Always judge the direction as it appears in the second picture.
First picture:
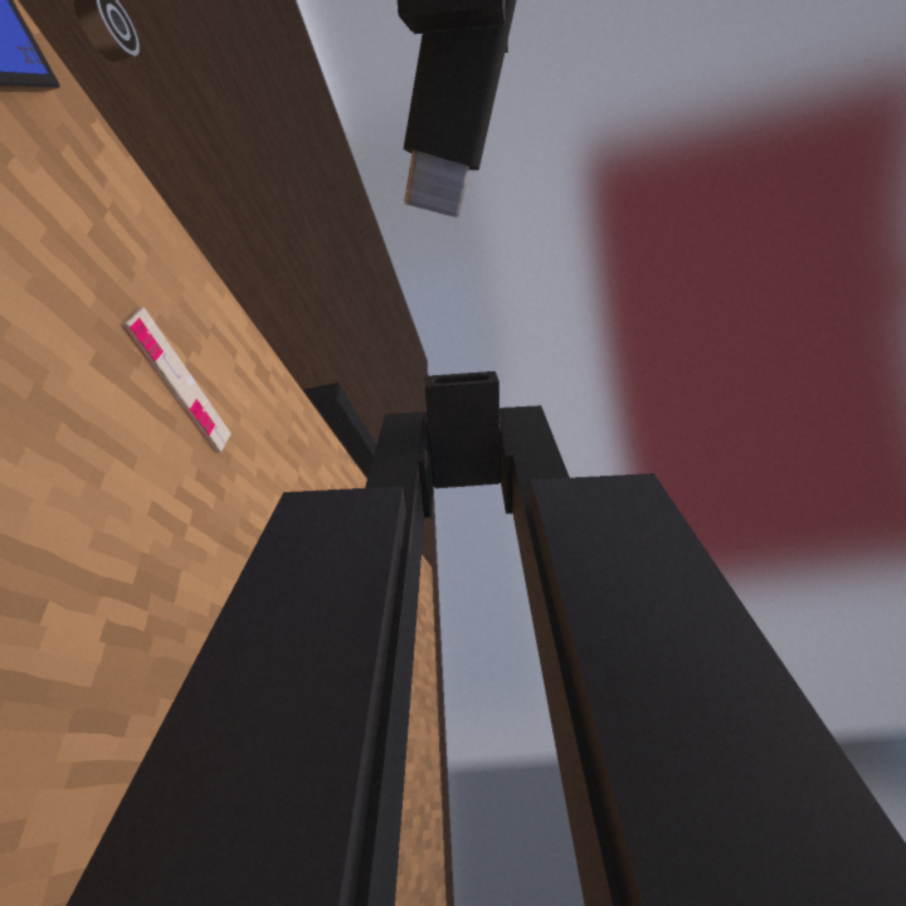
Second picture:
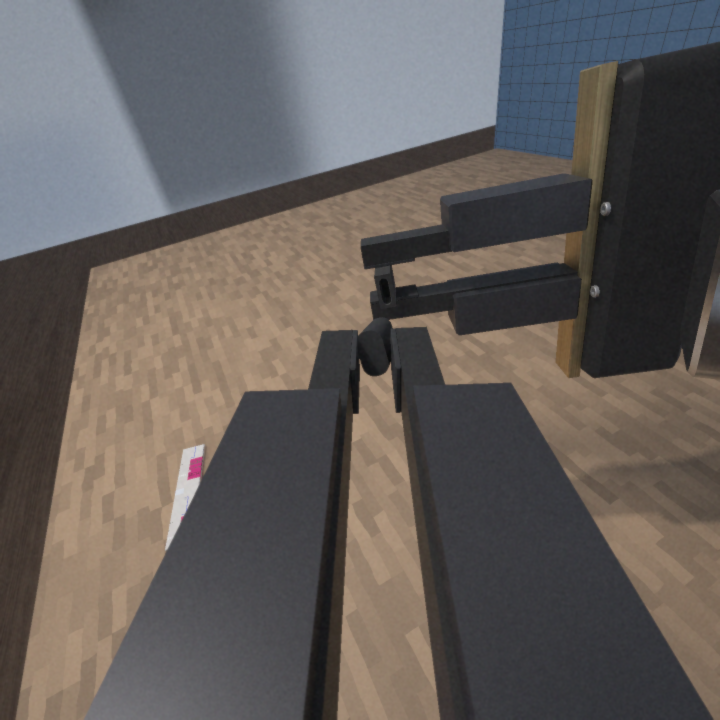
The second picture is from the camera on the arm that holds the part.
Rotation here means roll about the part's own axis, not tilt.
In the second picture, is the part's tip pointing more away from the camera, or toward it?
Away
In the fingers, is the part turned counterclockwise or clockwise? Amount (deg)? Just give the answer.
Counterclockwise, 13.5°
